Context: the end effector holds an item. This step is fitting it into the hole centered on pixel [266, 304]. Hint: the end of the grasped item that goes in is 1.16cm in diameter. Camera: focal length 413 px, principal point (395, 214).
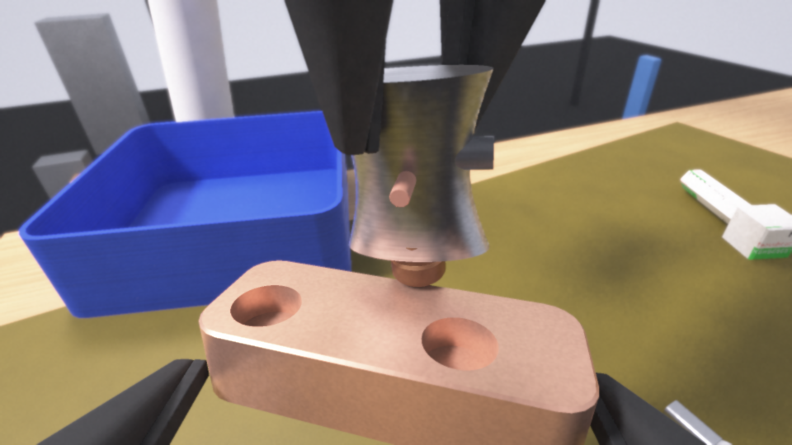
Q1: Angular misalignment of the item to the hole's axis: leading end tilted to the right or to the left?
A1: Right

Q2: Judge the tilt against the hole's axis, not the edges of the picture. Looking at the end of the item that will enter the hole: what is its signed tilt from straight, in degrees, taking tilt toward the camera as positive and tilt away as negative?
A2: -5°

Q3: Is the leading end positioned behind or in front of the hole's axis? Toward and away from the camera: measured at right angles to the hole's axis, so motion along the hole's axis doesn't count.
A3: Behind

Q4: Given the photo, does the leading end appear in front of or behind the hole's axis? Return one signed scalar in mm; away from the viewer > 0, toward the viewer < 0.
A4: 7.5

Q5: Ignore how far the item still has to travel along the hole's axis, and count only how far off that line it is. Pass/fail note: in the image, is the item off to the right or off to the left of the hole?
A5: Off to the right
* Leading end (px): (419, 270)
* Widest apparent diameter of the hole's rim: 72 px
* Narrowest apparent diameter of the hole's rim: 40 px
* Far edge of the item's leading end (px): (414, 256)
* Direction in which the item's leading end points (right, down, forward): [0.09, 0.87, 0.49]
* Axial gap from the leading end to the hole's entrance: 1.6 mm
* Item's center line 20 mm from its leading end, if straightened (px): (424, 183)
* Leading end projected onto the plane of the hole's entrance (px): (418, 276)
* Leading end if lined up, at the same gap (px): (266, 297)
